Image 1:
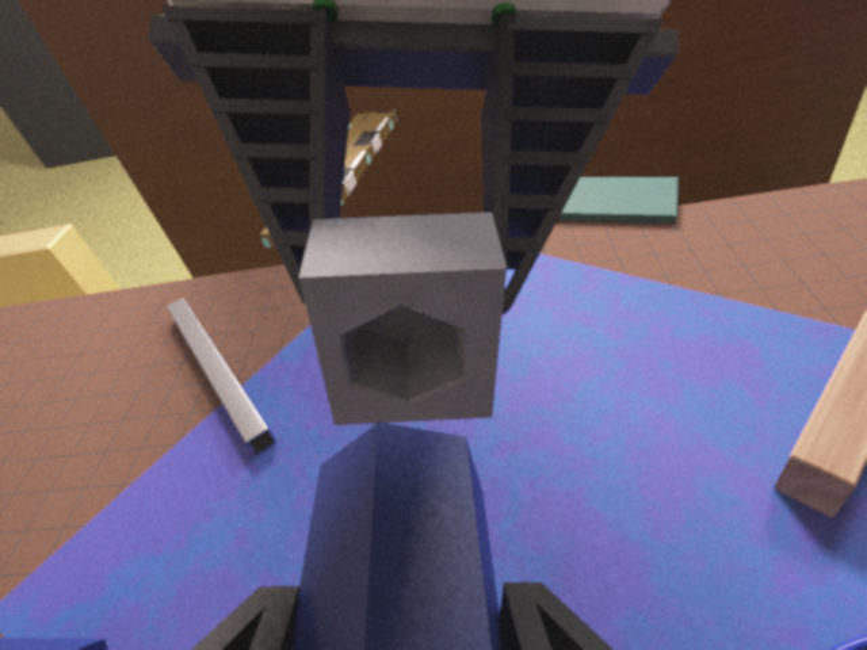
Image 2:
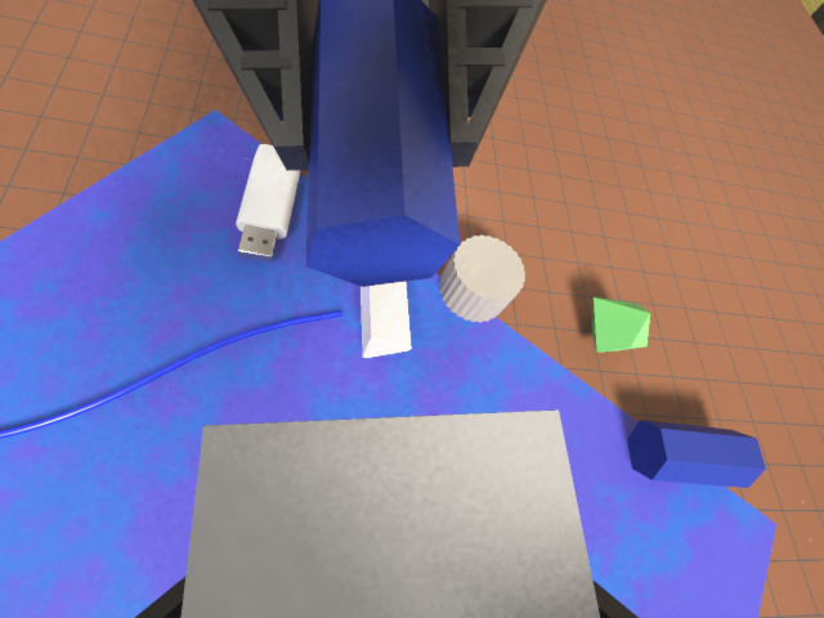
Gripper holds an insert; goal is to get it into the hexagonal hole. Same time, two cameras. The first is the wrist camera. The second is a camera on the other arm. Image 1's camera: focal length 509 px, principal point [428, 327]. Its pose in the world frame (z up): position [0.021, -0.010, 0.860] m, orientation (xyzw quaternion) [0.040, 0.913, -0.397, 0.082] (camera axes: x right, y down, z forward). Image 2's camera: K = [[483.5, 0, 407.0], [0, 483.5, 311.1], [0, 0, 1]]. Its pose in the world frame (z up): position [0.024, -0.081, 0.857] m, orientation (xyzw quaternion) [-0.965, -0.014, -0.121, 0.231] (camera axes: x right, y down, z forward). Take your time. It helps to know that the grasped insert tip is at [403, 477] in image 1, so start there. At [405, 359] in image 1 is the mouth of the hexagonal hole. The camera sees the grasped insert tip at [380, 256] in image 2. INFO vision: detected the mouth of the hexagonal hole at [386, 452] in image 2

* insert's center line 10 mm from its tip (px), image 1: [403, 551]
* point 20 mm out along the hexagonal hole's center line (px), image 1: [406, 459]
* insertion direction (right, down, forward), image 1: [-0.04, -0.66, 0.75]
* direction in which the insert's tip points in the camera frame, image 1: [-0.03, -0.59, 0.80]
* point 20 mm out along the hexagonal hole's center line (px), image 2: [379, 302]
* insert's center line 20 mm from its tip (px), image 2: [376, 135]
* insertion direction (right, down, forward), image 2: [0.06, 0.90, -0.43]
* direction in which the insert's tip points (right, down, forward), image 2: [0.05, 0.94, -0.34]
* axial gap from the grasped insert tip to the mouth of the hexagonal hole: 25.1 mm
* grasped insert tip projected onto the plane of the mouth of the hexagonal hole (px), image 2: [389, 446]
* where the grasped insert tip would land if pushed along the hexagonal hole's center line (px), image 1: [402, 343]

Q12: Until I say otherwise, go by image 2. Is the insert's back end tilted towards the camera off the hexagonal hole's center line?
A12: yes

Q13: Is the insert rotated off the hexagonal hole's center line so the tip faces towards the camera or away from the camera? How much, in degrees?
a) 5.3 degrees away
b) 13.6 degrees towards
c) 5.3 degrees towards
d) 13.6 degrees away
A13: a

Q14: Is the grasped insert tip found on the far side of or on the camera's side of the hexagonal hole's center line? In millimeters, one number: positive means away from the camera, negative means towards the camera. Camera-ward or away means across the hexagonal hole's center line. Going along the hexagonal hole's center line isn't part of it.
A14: -3.7

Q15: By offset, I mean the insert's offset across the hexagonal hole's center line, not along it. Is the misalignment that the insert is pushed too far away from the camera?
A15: No

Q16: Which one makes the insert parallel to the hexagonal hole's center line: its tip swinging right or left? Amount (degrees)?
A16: 0.7 degrees right

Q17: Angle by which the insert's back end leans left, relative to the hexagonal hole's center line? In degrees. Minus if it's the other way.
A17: -0.7

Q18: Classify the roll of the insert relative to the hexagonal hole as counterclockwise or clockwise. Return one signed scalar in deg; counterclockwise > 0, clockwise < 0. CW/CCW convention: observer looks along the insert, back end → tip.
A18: 12.8

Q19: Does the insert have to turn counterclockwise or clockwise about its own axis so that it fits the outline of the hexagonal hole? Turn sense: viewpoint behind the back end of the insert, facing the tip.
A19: clockwise
